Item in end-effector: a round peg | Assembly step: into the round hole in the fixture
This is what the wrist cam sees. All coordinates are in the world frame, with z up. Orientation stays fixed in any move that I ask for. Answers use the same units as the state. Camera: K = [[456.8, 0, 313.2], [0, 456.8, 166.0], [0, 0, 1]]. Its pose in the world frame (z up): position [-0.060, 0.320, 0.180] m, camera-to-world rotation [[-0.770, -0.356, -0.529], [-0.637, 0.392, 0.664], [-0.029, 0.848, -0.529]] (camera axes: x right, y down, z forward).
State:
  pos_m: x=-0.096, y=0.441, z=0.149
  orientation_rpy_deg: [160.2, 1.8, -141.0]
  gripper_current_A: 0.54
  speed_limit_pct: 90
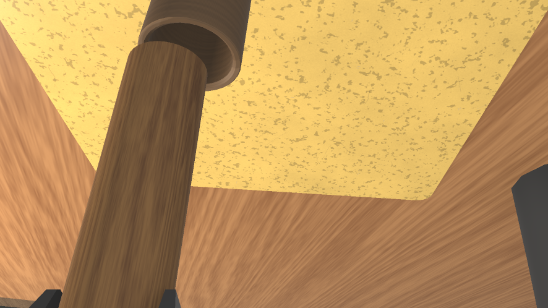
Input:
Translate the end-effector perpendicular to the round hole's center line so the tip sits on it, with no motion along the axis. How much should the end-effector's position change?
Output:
x=-0.006, y=-0.002, z=0.000
